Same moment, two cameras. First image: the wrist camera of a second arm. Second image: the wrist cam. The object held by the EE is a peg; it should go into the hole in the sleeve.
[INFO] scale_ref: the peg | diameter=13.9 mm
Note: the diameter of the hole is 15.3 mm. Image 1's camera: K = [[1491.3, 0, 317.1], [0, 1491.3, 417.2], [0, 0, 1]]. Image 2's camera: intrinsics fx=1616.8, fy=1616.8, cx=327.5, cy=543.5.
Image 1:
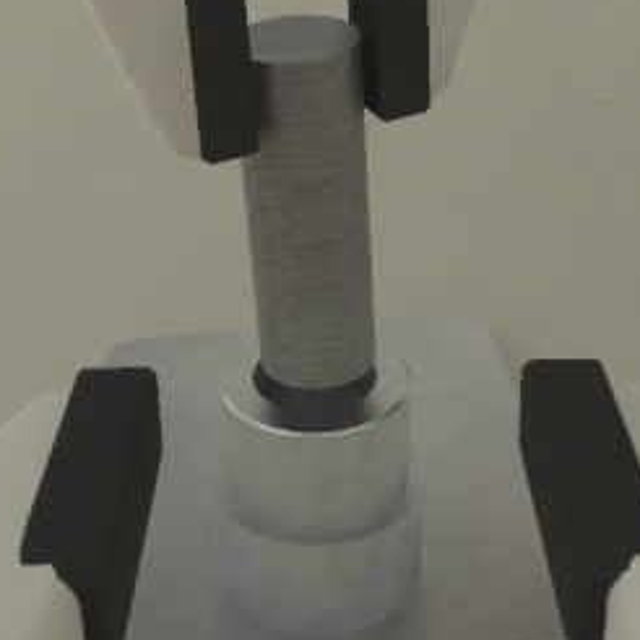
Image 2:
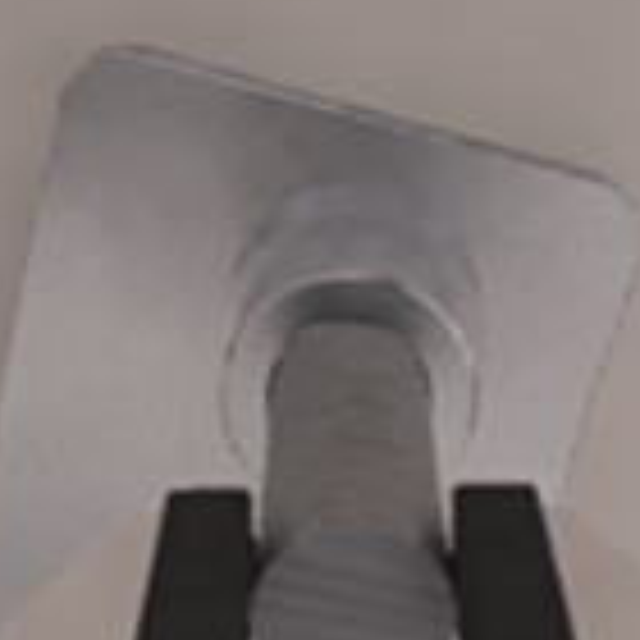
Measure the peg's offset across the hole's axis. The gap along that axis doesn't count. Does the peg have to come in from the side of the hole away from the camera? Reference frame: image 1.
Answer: No
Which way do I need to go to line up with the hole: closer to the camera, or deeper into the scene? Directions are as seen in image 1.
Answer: Deeper into the scene.
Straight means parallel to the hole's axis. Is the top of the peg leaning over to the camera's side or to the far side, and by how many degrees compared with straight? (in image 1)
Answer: To the far side, 3 degrees.
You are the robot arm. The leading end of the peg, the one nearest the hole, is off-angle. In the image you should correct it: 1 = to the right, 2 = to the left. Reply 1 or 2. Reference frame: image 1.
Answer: 2
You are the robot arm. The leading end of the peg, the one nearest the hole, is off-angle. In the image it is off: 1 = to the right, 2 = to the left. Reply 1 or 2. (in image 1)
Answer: 1
